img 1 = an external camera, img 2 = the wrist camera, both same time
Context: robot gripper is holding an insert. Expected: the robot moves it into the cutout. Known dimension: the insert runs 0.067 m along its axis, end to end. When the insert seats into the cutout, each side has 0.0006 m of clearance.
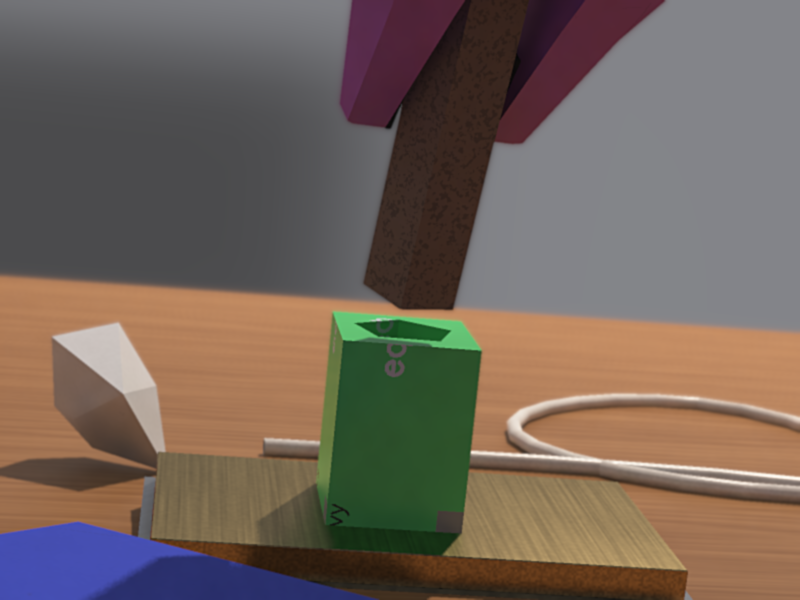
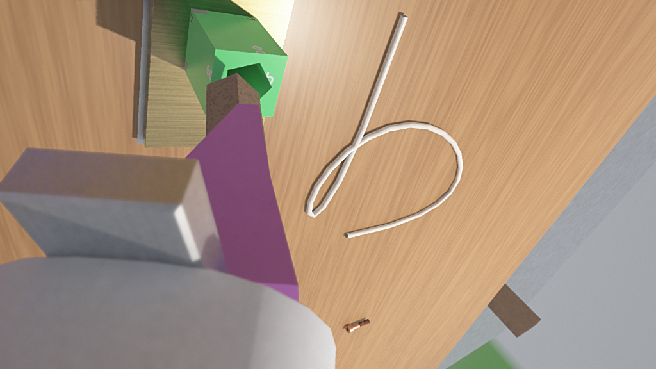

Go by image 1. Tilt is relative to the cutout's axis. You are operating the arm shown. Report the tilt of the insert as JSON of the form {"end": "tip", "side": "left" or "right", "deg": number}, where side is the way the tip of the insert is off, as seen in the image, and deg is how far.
{"end": "tip", "side": "left", "deg": 7}
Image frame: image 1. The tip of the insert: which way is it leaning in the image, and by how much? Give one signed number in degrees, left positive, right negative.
7°
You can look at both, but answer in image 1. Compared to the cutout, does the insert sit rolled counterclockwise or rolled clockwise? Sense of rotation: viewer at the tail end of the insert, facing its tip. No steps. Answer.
Counterclockwise
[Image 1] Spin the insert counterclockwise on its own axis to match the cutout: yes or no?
No
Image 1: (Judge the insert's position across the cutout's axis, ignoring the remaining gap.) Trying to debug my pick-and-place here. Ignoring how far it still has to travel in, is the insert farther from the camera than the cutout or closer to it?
Closer
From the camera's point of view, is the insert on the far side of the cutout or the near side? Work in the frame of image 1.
The near side
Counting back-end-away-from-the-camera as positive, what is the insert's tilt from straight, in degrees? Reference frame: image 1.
-14 degrees
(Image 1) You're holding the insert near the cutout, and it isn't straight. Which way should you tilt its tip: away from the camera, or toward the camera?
toward
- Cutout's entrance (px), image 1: [404, 330]
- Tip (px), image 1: [411, 291]
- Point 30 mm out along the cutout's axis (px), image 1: [424, 140]
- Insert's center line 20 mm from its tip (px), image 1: [439, 171]
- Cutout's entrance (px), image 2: [246, 86]
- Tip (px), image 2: [232, 96]
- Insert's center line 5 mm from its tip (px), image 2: [232, 106]
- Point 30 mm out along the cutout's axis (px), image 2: [283, 144]
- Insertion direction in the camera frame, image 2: [-0.43, -0.64, 0.63]
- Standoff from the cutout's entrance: 7.5 mm
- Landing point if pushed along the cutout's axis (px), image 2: [224, 83]
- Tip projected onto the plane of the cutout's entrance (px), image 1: [406, 339]
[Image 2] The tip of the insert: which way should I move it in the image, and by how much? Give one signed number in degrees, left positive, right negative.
14°
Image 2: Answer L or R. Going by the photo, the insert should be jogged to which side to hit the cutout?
R
